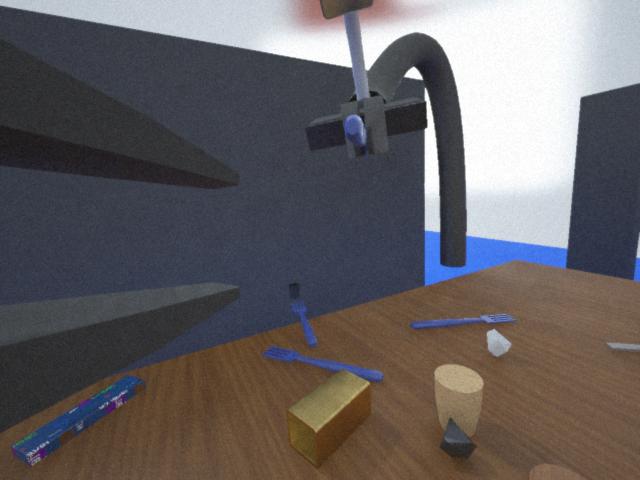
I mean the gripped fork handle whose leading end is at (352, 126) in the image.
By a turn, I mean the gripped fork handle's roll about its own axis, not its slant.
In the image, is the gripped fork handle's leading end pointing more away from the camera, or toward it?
Toward
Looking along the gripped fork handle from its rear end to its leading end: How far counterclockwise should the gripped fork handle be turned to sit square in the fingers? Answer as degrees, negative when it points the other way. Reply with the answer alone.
-12
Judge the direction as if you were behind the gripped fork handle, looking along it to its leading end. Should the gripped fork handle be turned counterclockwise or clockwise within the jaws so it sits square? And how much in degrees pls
12 degrees clockwise
